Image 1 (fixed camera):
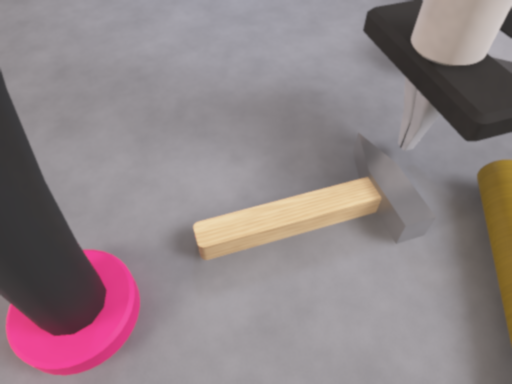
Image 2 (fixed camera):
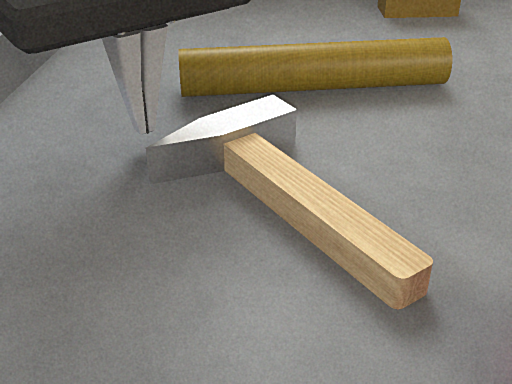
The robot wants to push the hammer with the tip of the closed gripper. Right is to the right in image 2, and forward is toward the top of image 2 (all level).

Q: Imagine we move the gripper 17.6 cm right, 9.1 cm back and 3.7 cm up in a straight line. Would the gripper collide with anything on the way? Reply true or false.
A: true
